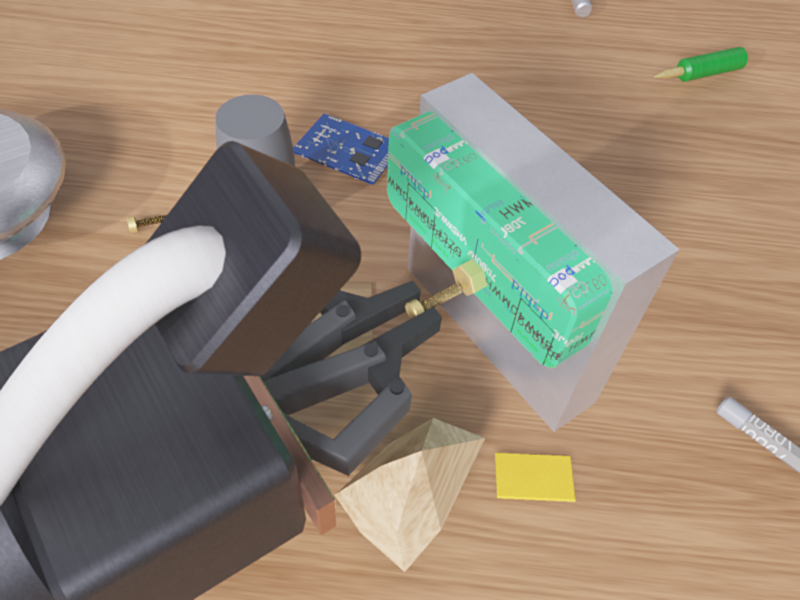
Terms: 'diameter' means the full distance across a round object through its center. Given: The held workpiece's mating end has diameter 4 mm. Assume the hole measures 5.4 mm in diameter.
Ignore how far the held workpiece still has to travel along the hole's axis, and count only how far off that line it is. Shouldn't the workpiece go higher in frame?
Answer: Yes
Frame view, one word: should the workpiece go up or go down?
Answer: up
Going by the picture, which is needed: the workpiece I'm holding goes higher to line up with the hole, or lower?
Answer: higher
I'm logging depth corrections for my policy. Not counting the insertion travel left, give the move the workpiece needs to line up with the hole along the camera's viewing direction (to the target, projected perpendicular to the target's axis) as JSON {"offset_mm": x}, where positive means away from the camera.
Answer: {"offset_mm": -2.8}
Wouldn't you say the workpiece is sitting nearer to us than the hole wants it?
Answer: No
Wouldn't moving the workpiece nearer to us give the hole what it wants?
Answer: Yes
